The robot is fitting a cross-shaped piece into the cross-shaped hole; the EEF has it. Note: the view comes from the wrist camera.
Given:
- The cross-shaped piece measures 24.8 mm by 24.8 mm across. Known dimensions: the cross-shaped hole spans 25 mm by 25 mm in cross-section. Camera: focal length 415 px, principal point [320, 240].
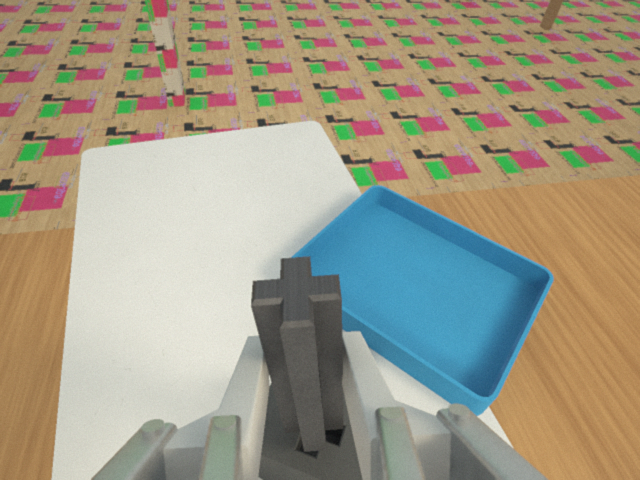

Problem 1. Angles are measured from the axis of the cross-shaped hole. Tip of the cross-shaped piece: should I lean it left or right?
Left.
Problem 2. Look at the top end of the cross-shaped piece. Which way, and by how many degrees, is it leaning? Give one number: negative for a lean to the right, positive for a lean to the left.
+6°
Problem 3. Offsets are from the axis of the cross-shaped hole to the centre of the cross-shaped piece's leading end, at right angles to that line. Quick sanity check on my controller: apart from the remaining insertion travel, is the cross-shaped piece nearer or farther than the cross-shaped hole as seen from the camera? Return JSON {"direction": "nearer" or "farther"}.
{"direction": "nearer"}
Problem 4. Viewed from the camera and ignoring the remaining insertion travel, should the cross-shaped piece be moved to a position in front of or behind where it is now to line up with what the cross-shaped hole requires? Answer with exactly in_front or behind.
behind
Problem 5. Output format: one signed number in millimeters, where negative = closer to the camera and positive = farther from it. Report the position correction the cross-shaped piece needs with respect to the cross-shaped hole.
1.8
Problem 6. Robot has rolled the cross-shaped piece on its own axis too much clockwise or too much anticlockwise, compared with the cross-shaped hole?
anticlockwise
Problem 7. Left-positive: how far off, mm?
0.9 mm
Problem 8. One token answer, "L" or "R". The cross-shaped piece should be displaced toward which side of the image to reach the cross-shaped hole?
R
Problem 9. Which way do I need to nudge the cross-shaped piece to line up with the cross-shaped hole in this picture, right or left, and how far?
Right, 0.9 mm
